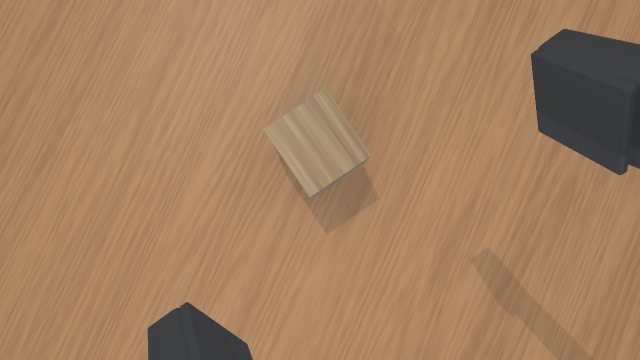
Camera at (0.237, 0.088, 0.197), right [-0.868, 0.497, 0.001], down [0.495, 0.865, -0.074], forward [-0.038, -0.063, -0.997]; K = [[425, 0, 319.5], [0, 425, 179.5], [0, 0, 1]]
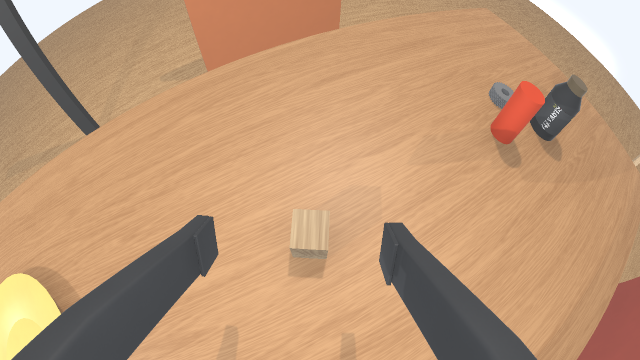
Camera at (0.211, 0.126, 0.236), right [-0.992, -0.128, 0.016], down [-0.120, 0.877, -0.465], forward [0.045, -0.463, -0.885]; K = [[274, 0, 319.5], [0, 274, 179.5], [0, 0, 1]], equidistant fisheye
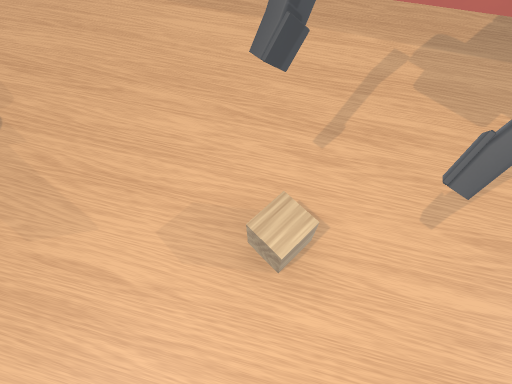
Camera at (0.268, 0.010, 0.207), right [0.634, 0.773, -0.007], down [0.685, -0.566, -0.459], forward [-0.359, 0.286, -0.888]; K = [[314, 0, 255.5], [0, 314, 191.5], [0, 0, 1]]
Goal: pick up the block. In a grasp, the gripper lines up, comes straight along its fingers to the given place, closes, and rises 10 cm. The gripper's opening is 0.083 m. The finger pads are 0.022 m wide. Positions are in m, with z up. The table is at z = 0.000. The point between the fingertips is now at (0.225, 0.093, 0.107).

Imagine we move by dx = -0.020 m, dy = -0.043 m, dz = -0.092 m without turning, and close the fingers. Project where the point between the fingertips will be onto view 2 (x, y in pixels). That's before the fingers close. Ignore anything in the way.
(334, 223)

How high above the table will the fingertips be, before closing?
0.015 m

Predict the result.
It's held firmly, and lifts cleanly.

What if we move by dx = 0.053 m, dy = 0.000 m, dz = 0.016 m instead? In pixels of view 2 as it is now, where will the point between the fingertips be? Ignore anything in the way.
(185, 213)

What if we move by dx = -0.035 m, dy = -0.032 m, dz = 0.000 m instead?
(372, 189)

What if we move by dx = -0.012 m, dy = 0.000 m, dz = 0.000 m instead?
(320, 243)
